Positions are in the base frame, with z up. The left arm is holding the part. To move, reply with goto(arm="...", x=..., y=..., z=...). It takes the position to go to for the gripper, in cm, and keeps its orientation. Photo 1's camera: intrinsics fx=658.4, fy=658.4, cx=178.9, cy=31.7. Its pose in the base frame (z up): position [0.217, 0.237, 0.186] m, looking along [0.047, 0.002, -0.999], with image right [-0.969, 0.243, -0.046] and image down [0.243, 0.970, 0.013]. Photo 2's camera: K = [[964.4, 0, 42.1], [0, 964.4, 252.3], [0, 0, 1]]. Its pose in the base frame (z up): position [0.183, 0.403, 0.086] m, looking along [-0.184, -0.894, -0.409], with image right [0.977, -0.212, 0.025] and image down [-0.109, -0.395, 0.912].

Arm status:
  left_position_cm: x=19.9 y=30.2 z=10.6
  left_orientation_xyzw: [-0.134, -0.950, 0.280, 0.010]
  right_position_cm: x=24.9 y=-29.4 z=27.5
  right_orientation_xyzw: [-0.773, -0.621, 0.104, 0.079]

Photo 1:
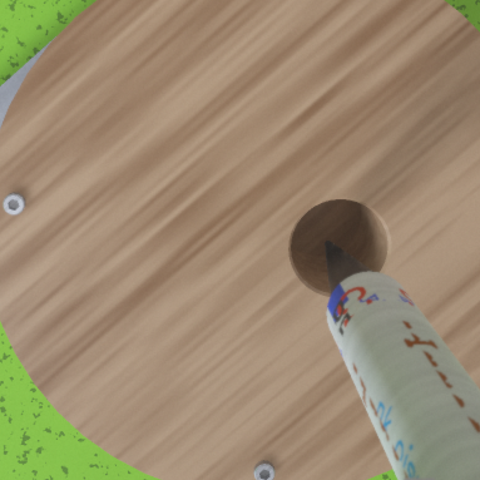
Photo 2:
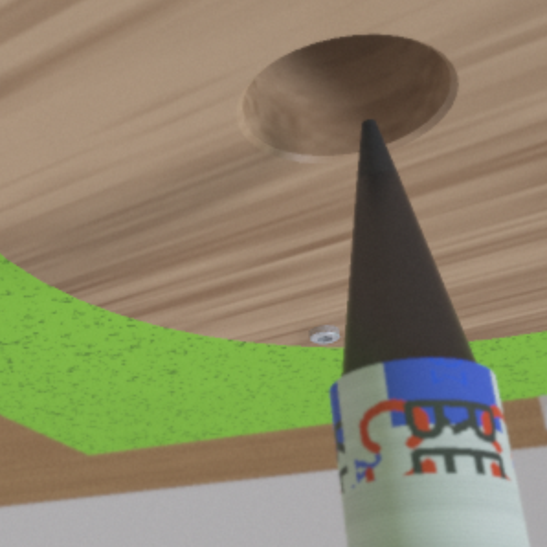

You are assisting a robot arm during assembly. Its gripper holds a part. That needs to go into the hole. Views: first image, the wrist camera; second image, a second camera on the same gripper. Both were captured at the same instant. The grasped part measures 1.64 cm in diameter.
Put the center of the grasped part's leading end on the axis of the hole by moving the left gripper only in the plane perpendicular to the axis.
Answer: goto(arm="left", x=19.6, y=30.4, z=10.6)
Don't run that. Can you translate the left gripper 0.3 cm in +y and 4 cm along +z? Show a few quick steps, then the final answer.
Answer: Now at x=19.9 y=30.2 z=10.6
Move by x=0.0 y=0.3 z=4.0
x: 19.9 + 0.0 = 19.9
y: 30.2 + 0.3 = 30.5
z: 10.6 + 4.0 = 14.6
Answer: goto(arm="left", x=19.9, y=30.5, z=14.6)
